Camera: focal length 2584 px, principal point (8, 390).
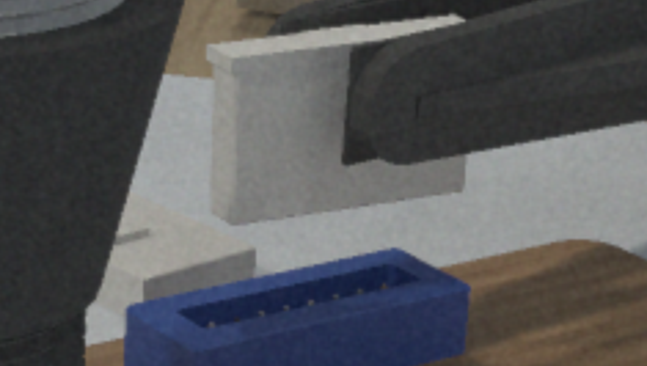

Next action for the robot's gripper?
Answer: Turn the grasped plug 7 deg anticlockwise, as seen from its top. Move the grasped plug 4.3 mm to the left and 1.8 mm nearer to the camera. Then push it straight in.
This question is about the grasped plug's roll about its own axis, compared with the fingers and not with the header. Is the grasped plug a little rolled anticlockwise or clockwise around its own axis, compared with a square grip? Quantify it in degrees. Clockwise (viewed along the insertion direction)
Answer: Clockwise, 13 deg
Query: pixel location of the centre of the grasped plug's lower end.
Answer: (338, 202)
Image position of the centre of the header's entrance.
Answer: (300, 295)
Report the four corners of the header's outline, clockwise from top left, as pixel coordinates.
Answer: (173, 310), (390, 263), (423, 280), (203, 329)
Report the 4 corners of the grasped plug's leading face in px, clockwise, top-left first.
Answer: (208, 212), (440, 178), (466, 191), (231, 226)
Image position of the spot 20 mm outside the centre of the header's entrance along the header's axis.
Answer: (309, 158)
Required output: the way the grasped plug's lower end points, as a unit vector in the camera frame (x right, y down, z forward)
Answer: [0.01, 0.92, 0.38]
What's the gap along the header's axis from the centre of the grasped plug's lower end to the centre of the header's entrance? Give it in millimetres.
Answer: 13.4 mm
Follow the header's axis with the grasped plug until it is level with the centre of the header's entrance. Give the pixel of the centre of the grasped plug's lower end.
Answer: (332, 292)
